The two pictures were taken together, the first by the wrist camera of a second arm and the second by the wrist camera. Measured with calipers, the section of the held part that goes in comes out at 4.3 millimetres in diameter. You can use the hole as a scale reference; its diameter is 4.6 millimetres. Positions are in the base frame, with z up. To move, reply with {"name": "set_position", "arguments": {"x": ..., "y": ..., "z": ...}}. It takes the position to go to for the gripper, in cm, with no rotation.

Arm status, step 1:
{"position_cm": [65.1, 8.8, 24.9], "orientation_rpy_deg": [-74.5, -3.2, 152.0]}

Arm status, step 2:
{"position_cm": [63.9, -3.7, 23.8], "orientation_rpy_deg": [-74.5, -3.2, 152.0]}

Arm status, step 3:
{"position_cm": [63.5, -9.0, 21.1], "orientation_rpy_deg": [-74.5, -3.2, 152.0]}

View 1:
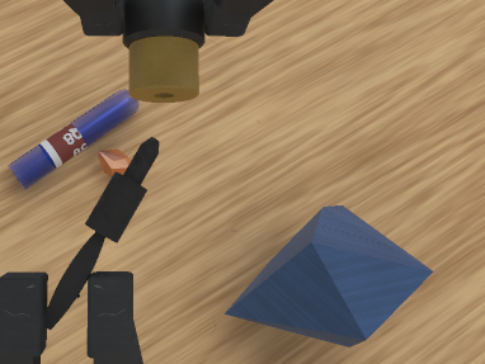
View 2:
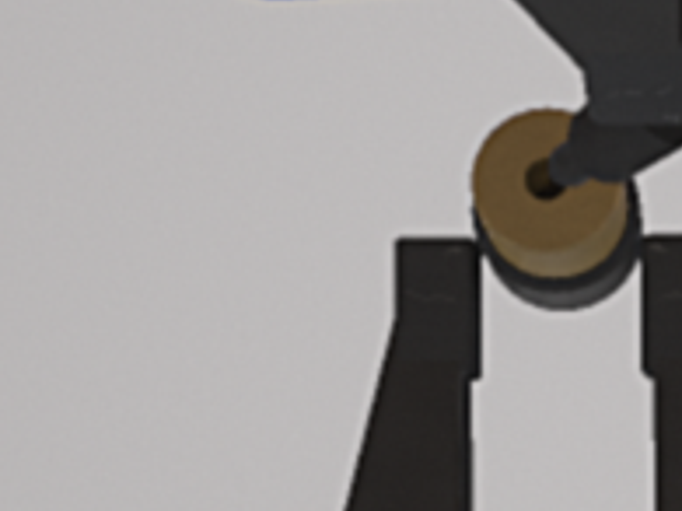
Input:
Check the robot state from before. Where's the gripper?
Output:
[63.5, -9.0, 21.1]
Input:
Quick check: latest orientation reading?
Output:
[-74.5, -3.2, 152.0]
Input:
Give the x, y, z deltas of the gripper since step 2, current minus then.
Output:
[-0.4, -5.3, -2.7]
